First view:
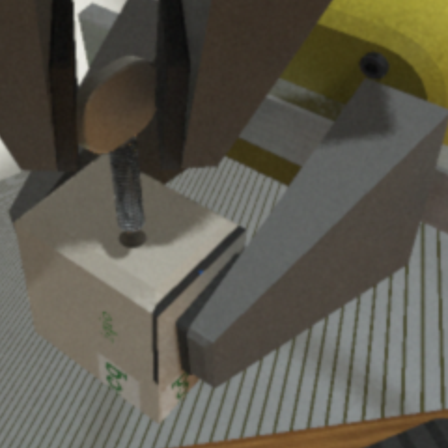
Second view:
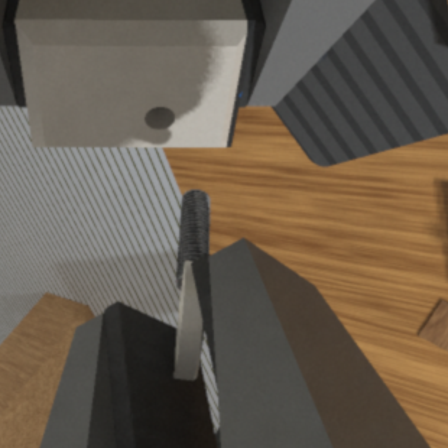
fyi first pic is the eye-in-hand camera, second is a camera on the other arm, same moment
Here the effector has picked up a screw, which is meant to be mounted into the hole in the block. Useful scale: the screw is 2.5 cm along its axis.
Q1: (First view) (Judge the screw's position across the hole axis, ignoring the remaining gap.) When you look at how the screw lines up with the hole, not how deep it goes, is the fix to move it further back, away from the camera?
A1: Yes

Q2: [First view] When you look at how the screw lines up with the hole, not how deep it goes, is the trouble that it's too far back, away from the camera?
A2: No

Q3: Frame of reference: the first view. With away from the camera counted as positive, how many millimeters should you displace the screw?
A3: 7.2 mm

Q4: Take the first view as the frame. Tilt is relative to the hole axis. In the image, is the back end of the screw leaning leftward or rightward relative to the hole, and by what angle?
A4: Leftward, 3°

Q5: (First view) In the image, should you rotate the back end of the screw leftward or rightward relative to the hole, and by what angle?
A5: Rightward, 3°

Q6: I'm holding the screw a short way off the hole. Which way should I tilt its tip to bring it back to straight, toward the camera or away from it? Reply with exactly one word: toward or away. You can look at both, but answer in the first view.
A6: away

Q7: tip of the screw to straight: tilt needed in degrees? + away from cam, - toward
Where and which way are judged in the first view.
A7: +8°
